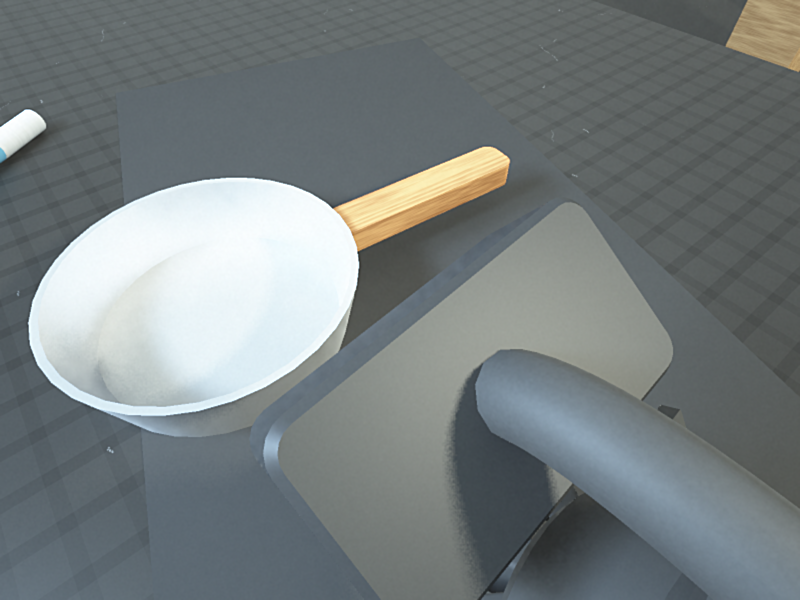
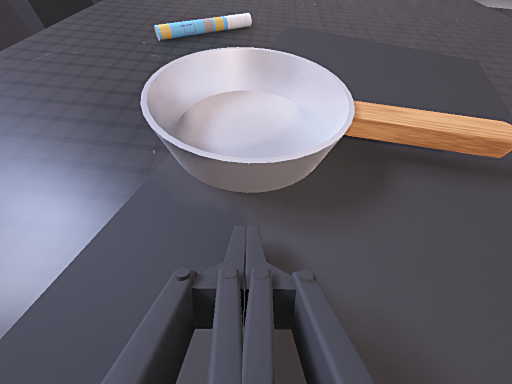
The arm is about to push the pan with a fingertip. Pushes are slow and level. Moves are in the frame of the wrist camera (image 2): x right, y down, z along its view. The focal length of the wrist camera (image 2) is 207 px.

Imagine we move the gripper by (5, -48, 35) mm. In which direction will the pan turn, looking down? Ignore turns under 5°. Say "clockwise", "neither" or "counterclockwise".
neither
